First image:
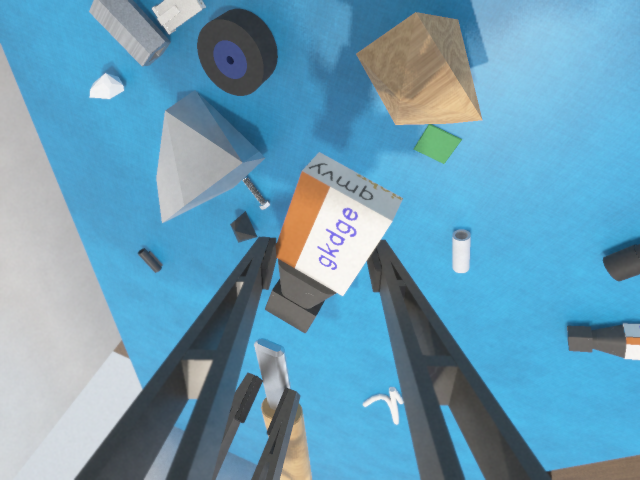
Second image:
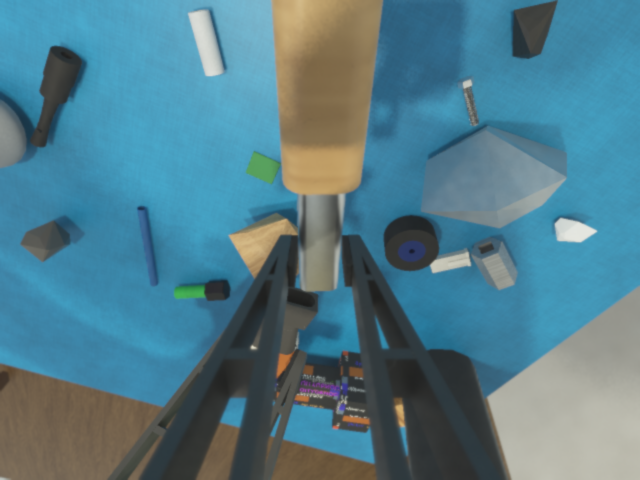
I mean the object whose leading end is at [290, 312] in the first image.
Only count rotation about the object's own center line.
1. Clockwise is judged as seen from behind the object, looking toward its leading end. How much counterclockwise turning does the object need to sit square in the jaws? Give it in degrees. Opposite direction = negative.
+23
